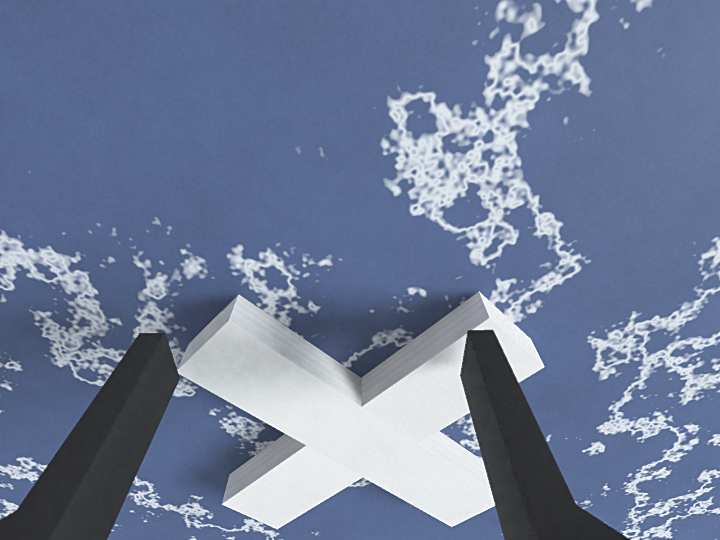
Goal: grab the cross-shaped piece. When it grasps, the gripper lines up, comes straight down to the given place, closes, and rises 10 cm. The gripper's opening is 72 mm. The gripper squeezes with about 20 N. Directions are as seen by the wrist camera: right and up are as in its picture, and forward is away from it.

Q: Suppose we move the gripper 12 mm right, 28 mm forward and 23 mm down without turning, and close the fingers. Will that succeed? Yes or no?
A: Yes
